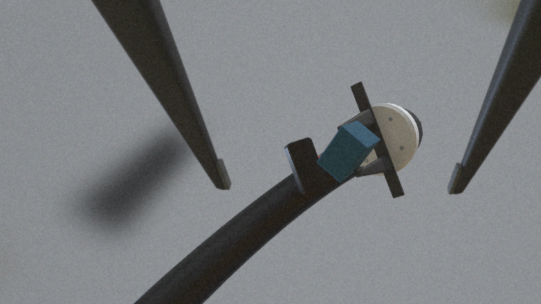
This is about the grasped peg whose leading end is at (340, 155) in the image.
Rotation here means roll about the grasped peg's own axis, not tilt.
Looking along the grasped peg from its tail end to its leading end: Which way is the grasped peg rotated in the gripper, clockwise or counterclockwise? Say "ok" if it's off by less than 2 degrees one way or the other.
clockwise
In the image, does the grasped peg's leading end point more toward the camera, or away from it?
toward
